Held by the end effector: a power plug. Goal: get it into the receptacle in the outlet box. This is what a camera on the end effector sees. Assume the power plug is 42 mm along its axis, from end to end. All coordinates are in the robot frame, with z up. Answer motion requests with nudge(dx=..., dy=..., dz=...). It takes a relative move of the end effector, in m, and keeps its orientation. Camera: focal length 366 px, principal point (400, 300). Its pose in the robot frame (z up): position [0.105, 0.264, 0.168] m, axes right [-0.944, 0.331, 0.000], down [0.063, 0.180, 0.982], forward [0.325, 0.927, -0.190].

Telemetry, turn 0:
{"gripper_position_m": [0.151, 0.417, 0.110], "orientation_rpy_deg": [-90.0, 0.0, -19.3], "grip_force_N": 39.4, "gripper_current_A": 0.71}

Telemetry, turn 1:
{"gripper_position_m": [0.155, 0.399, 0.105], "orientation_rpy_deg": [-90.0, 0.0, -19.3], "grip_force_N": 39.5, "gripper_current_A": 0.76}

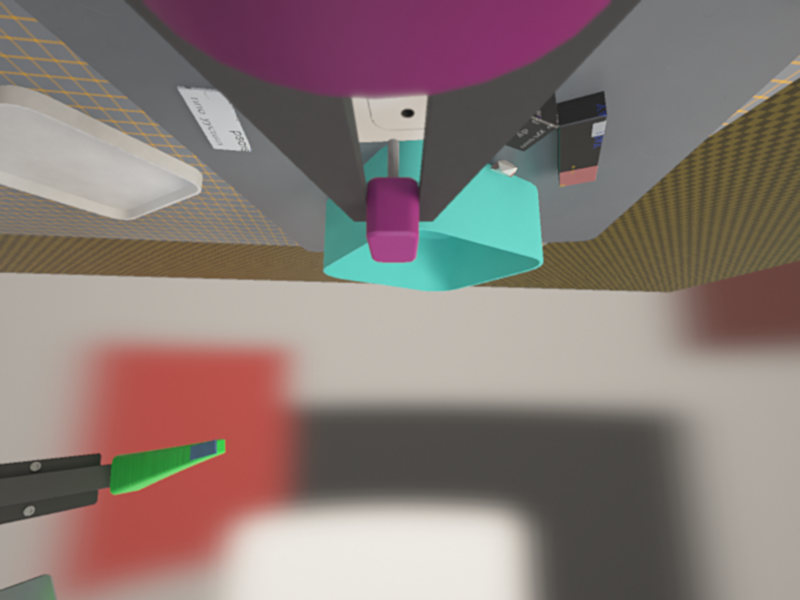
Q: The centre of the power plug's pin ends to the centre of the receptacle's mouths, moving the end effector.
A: nudge(dx=-0.006, dy=-0.001, dz=-0.024)

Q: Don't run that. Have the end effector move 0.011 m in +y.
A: nudge(dx=0.000, dy=0.011, dz=0.000)

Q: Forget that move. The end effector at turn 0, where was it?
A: [0.151, 0.417, 0.110]

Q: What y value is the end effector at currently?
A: 0.399
